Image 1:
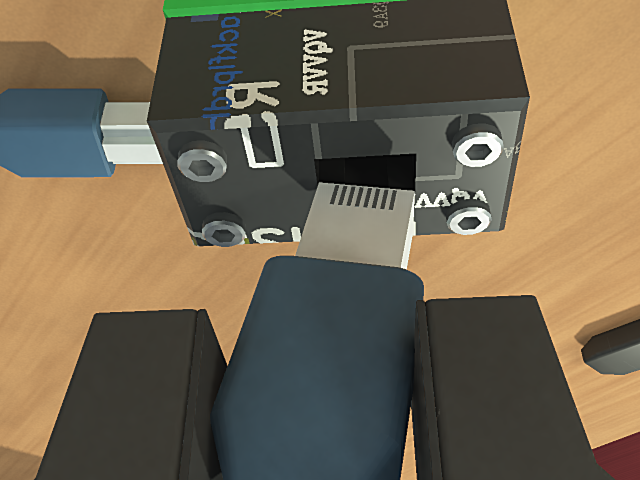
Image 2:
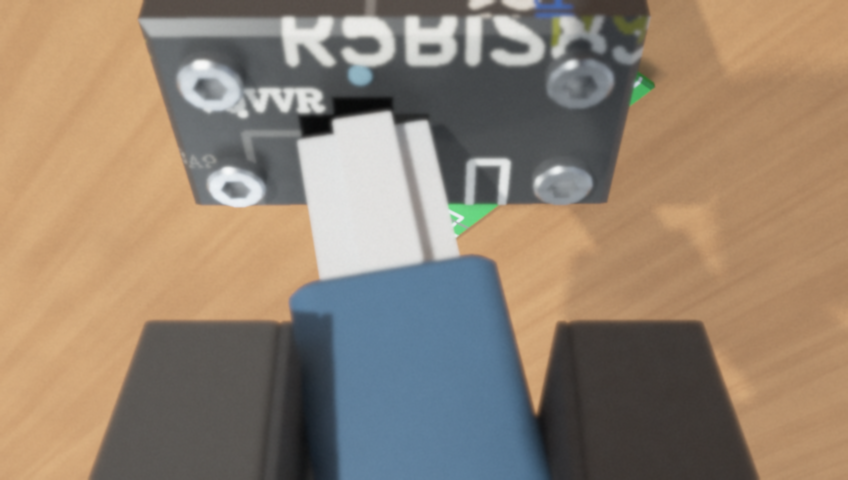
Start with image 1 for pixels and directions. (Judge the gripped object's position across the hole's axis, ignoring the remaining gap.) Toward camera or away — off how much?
2.1 mm away from the camera.

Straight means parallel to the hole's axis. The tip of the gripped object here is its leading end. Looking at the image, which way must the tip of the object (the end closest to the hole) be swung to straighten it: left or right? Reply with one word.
left

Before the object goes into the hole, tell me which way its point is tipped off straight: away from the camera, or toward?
Away
